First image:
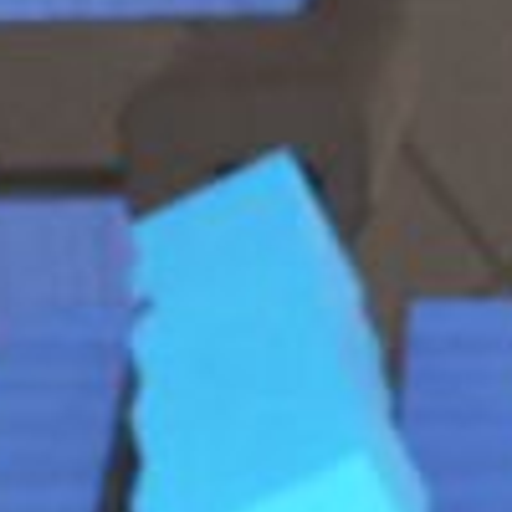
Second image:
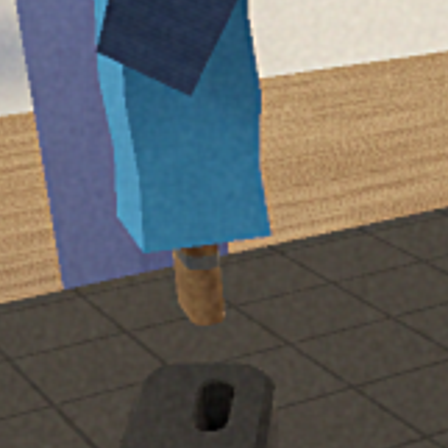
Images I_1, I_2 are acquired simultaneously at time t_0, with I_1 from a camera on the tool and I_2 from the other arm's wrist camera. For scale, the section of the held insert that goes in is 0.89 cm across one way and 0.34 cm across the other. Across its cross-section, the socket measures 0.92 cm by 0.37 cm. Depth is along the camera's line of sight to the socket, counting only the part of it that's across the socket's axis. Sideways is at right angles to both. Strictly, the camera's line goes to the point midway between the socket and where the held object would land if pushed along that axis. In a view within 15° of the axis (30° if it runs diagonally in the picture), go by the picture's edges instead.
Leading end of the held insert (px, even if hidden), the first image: (241, 227)
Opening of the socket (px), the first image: (264, 185)
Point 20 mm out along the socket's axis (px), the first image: (224, 258)
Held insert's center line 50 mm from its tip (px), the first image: (282, 459)
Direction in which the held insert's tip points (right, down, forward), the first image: [-0.22, -0.30, 0.93]
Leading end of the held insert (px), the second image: (201, 310)
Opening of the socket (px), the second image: (214, 403)
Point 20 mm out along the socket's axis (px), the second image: (191, 239)
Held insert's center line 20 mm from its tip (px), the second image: (180, 109)
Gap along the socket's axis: 12 mm
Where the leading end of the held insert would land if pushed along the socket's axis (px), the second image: (214, 404)
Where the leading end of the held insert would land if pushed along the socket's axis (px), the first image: (264, 185)
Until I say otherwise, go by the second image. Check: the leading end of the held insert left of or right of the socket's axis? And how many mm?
0 mm
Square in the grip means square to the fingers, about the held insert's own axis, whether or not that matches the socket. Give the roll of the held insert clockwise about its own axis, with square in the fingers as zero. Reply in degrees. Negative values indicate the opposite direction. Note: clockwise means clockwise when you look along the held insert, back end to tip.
-23
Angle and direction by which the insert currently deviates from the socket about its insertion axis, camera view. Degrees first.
23° counterclockwise
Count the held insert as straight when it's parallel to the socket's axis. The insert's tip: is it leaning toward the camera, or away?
toward
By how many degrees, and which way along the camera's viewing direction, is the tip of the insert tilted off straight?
12° toward the camera
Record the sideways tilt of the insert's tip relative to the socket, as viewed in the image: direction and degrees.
Left, 2°
